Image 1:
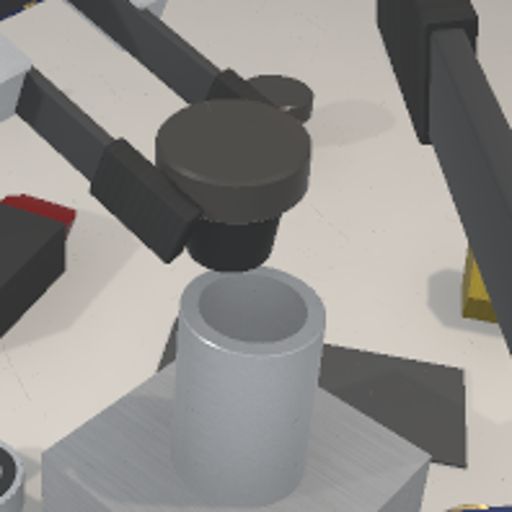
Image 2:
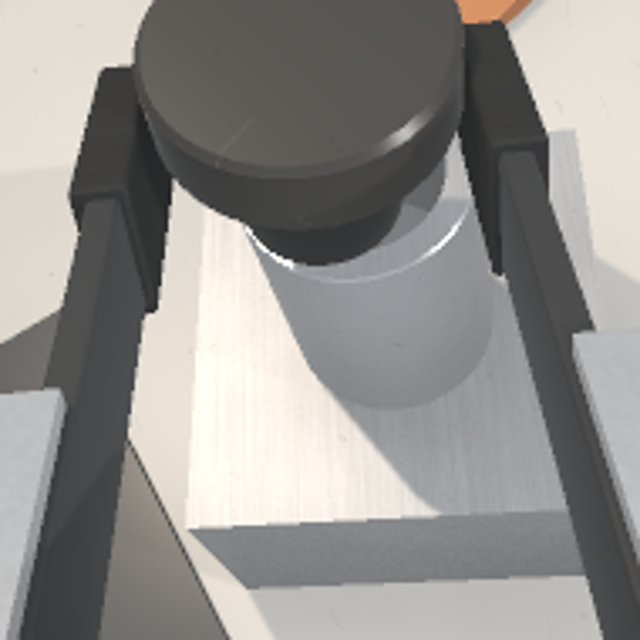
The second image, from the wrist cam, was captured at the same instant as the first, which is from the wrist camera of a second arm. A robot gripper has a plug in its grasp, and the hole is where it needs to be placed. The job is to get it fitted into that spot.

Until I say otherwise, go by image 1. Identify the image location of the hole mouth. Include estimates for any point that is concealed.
(252, 307)
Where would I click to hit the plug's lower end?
(229, 244)
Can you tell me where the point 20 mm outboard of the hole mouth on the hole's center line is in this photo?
(259, 243)
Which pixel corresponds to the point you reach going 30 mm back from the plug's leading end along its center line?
(233, 150)
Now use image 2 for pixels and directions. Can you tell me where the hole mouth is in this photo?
(353, 171)
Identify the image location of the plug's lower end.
(322, 195)
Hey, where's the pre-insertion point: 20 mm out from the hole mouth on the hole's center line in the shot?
(332, 94)
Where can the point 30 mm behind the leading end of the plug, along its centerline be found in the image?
(299, 57)
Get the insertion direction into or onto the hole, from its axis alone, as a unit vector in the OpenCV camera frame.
[0.19, 0.52, 0.84]
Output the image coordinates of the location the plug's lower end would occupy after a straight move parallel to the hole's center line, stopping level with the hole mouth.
(336, 238)
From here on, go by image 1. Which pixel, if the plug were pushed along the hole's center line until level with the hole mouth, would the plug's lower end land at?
(225, 282)
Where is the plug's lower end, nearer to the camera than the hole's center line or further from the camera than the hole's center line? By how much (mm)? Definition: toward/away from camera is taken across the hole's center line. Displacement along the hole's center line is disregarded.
Further, 9 mm
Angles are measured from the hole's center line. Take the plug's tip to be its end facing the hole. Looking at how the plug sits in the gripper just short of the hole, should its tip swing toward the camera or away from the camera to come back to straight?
Its tip should swing 5° toward the camera.
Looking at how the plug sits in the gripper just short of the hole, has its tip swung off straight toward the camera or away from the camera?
Its tip has swung 5° away from the camera.
